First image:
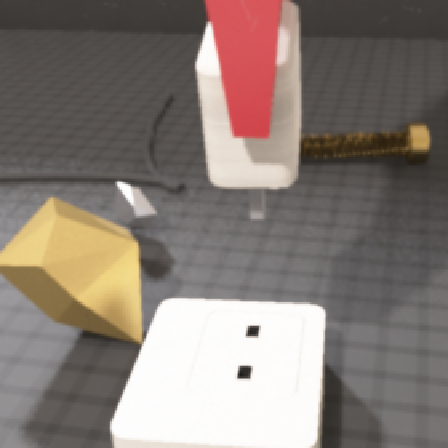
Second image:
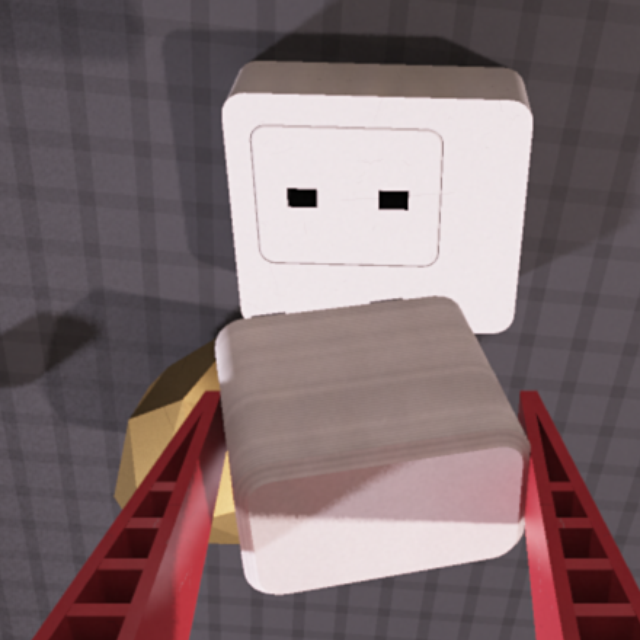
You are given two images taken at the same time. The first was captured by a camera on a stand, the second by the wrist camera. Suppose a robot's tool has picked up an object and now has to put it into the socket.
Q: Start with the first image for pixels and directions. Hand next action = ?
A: Swing the object's tail end 13.1 degrees to the far side, pivoting on its tip. Move the object 6 mm left and 1 mm to the far side. Then push it straight in.
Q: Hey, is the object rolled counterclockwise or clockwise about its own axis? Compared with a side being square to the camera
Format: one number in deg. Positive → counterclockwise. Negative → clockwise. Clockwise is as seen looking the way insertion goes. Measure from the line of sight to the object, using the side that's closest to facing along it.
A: -7.1
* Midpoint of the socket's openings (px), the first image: (249, 350)
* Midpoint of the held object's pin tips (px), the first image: (260, 190)
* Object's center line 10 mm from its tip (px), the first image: (259, 165)
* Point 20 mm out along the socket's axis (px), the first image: (246, 301)
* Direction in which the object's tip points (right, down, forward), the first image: [0.06, 0.83, 0.56]
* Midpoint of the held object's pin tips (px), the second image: (327, 314)
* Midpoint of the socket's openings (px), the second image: (347, 199)
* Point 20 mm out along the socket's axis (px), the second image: (342, 237)
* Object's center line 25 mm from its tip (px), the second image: (351, 391)
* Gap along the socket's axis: 62 mm
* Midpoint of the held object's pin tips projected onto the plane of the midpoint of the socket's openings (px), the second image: (348, 175)
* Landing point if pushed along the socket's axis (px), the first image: (266, 352)
